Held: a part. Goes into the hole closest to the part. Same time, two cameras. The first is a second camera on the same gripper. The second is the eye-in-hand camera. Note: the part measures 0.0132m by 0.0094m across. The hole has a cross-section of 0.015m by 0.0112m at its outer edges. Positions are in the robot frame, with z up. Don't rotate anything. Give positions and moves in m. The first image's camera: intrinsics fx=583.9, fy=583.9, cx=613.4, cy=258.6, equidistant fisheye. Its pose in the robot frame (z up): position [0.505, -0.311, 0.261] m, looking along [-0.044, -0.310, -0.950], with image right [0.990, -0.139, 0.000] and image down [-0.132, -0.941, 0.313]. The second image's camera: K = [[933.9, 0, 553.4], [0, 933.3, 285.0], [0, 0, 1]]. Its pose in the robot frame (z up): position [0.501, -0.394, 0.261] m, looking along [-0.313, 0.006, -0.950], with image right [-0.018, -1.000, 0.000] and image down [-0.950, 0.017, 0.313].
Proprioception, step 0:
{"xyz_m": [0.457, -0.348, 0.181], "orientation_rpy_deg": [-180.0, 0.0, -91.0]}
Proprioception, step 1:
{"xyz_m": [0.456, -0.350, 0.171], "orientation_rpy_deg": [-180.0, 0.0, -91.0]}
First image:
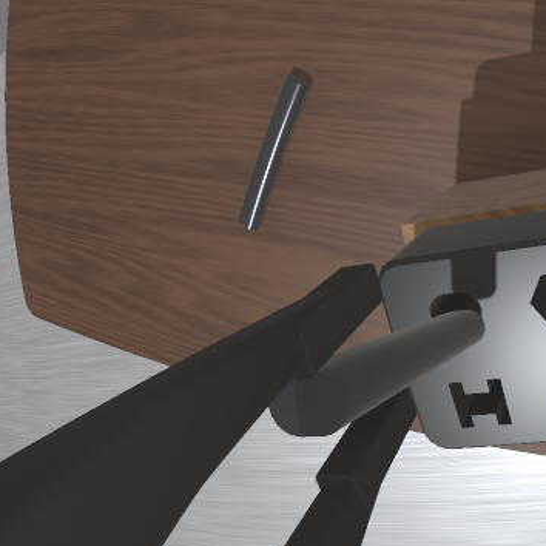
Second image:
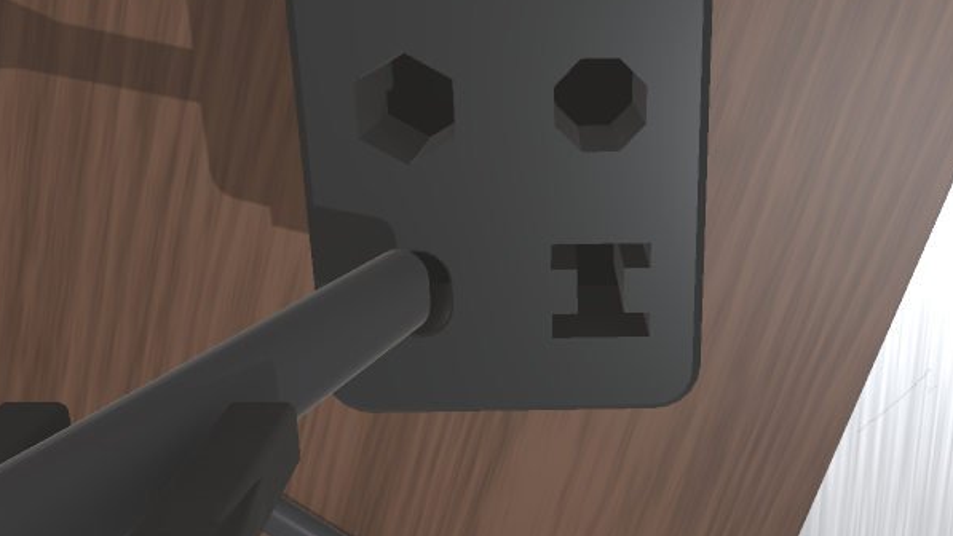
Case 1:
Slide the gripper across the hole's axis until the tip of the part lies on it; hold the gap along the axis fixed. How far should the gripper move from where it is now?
[-0.005, 0.000, 0.000]
